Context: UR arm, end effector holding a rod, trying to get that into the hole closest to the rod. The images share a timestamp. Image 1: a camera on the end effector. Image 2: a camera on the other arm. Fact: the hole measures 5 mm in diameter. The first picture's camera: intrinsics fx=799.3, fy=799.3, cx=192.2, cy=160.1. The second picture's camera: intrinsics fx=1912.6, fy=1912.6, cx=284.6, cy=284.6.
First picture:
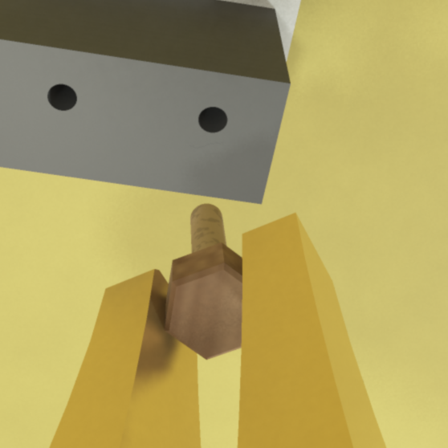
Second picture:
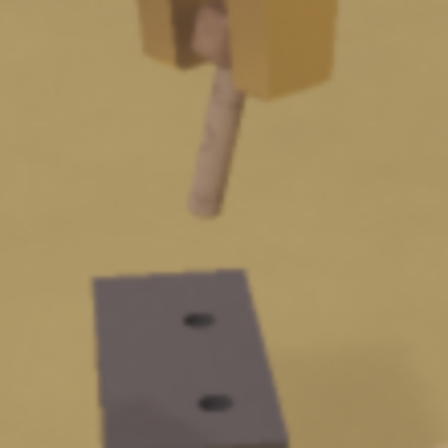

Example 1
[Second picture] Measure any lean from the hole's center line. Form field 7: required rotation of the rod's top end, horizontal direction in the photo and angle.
Left, 12.6°

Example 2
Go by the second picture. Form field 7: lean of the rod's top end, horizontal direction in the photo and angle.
Right, 12.6°

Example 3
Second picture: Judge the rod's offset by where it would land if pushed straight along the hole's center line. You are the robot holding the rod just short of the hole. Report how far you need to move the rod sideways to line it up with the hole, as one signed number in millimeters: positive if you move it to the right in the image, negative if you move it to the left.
+1.0 mm

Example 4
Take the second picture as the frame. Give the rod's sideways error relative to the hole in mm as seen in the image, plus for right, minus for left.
-1.0 mm

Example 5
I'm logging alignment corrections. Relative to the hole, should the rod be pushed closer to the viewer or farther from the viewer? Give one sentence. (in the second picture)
It should be pushed closer to the viewer.

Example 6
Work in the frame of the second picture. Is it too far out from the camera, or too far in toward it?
Too far out from the camera, 0.8 mm.

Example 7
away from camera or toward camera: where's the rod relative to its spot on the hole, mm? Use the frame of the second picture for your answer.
away from camera, 0.8 mm
